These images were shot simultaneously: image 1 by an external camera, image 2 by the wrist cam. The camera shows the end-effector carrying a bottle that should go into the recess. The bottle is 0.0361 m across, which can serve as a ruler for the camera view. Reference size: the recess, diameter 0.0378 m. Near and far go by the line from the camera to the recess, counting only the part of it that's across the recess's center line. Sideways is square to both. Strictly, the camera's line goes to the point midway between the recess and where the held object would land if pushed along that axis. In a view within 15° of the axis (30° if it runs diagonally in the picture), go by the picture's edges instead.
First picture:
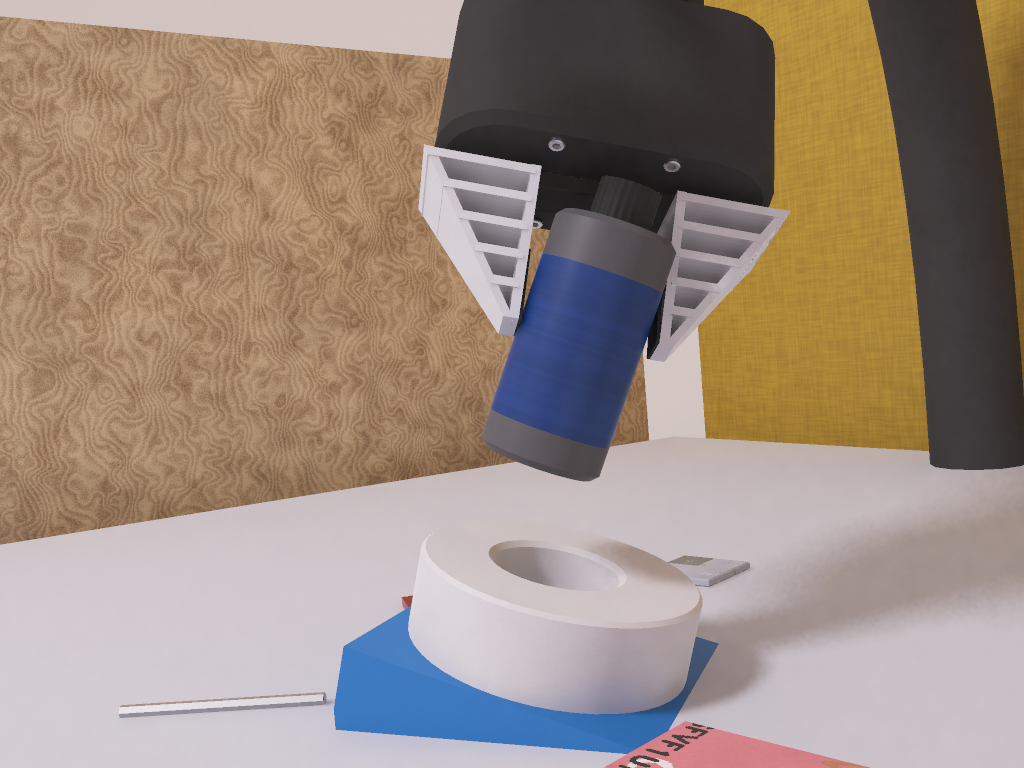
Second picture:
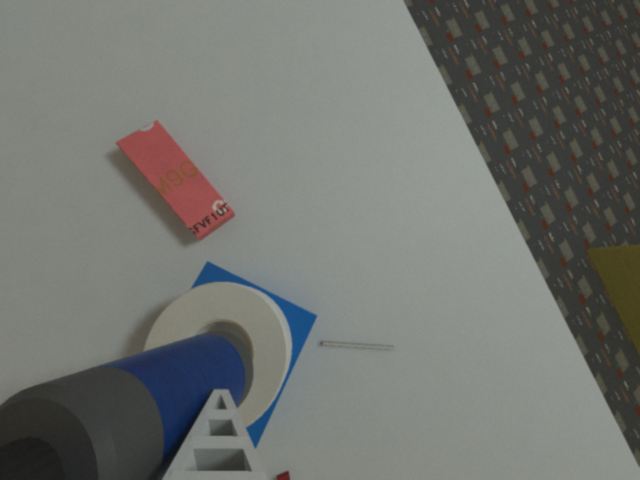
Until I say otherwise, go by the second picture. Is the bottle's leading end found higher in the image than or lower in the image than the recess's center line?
Lower
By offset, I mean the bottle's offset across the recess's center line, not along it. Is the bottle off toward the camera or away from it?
toward
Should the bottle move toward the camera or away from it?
away
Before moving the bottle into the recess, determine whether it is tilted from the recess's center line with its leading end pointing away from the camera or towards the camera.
Towards
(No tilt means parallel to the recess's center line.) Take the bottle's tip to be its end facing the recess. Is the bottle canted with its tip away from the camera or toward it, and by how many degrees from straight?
Tip toward the camera, 10.0°
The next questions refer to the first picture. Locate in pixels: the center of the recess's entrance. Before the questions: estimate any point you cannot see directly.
(557, 564)
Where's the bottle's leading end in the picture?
(538, 462)
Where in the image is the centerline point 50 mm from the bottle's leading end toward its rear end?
(593, 297)
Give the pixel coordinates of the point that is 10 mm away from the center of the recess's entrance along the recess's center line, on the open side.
(563, 531)
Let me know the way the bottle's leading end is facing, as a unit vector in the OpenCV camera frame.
[-0.32, 0.95, 0.06]
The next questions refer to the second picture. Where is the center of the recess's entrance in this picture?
(217, 356)
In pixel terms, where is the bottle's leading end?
(217, 370)
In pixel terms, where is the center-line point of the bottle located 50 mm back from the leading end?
(122, 429)
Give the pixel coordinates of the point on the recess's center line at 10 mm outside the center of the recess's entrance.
(210, 359)
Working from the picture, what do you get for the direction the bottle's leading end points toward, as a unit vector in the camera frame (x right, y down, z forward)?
[0.14, 0.17, 0.98]
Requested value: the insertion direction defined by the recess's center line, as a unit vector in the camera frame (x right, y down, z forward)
[-0.02, 0.25, 0.97]
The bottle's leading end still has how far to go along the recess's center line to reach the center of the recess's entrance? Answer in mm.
29 mm
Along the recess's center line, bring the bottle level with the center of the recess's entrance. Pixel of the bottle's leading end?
(236, 358)
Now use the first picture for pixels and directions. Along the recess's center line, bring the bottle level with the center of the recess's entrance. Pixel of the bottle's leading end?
(520, 557)
